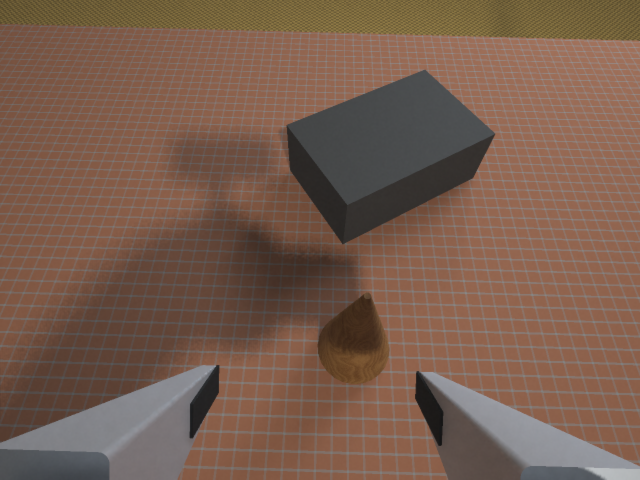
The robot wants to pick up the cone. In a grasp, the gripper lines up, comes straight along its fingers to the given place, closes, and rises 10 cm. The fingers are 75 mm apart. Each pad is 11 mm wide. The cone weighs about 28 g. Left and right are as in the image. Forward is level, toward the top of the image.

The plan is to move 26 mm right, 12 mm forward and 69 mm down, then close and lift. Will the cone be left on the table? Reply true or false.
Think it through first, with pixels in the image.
Open fingertips: (294, 385) and (434, 390)
Their height above the table: 26 mm
Way in: clear.
Between the pads: nothing. They close 14 mm short of it.
Answer: true
